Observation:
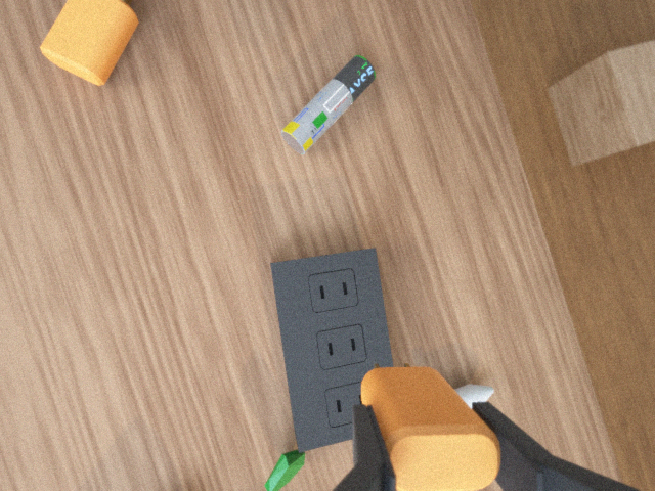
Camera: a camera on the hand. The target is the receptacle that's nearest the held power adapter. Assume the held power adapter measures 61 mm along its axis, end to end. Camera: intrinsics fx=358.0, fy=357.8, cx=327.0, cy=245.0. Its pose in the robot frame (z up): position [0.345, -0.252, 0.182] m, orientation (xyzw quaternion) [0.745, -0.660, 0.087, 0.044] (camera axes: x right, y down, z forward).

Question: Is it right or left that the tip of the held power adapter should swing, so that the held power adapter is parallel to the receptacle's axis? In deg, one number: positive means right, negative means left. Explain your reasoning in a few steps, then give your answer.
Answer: Tip at [390, 370]
50 mm back along its center line: [430, 438]
If it were straight, that would be at [455, 422]
The difference has a component of 24.1 px left
At about 3.3 px/mm, that's 24.1 / 3.3 = 7.3 mm
Its tail end leans asin(7.3 / 50) = 8° that way, so its tip points right
So: -8
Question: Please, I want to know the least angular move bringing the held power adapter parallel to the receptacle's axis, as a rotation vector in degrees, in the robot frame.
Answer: [8, 6, 0]
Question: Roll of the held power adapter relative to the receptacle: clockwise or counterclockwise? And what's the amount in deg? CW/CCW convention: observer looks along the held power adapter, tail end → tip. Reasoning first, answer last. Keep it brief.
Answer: Across its tip, its midline runs from [374, 370] to [407, 369]
Matched to the receptacle, that would run from [374, 372] to [407, 367]
So it's rolled about 8° clockwise
So: clockwise, 8°
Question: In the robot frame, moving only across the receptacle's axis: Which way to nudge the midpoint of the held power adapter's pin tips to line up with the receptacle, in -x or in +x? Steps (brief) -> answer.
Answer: Move right ≈ -10.3 mm, along [0.12, -0.99, 0.00]
Move down in the image ≈ 0.2 mm, along [-0.99, -0.12, 0.00]
x: -10.3 × 0.12 + 0.2 × -0.99 = -1.4 mm
So: -x
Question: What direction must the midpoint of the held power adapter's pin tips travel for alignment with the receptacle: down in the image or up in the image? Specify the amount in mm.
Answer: down, 0.2 mm
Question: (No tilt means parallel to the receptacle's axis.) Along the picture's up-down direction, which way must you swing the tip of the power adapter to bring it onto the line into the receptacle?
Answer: Downward
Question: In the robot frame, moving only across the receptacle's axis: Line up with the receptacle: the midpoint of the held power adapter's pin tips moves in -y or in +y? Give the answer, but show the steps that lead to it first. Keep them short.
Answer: Move right ≈ -10.3 mm, along [0.12, -0.99, 0.00]
Move down in the image ≈ 0.2 mm, along [-0.99, -0.12, 0.00]
y: -10.3 × -0.99 + 0.2 × -0.12 = 10.2 mm
So: +y
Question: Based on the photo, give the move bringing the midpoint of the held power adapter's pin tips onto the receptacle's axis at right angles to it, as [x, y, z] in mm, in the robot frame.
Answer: [-1.4, 10.2, 0.0]
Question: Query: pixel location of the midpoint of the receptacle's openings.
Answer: [342, 346]
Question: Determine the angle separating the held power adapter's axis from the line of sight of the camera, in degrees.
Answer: 24°
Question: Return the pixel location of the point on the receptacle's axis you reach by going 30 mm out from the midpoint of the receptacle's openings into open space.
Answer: [356, 361]
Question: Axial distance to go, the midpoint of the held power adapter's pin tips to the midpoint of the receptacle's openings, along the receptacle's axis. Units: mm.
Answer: 46.0 mm
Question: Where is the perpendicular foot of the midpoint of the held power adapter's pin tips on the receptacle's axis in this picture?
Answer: [367, 372]
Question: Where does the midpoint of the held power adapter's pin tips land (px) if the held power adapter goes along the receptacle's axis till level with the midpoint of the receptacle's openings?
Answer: [360, 345]
